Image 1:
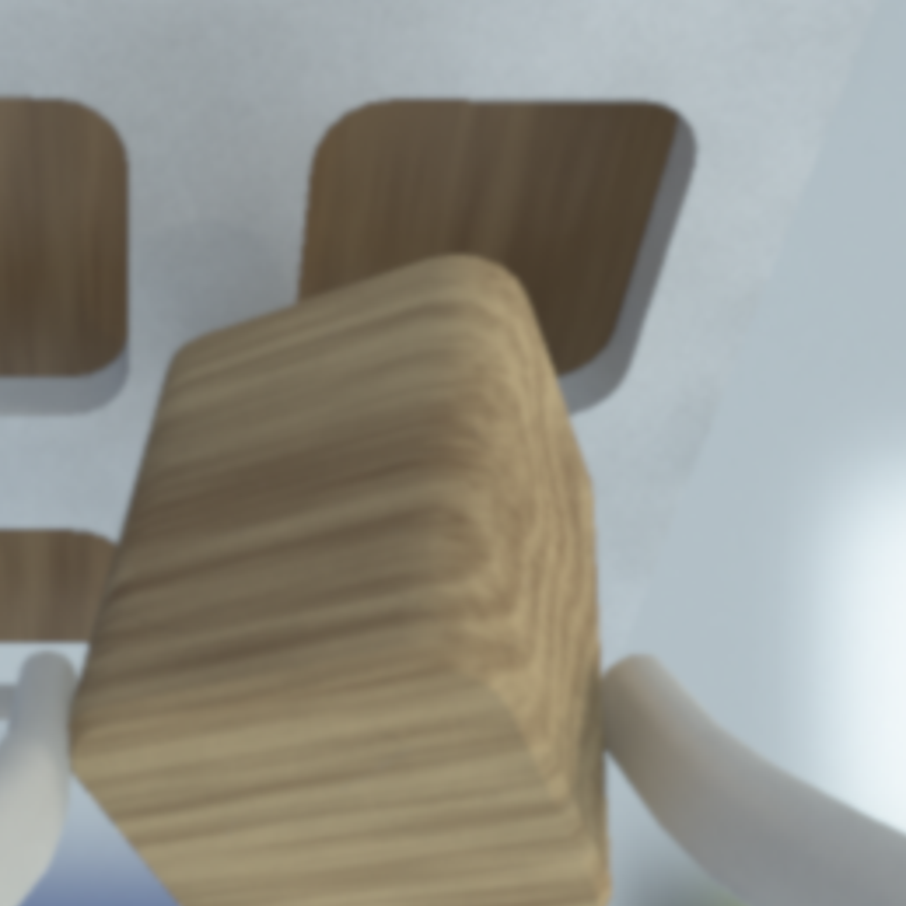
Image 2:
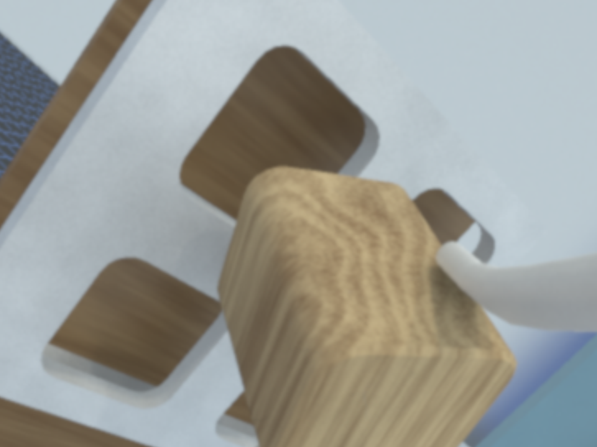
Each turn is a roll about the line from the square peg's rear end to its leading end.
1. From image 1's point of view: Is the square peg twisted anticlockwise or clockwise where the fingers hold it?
anticlockwise
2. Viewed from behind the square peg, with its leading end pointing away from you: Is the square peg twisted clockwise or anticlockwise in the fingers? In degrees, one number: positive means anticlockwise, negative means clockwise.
27.8
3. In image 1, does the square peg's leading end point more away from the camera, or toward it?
away
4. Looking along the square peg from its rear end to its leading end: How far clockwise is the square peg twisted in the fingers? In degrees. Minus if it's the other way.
-27.8
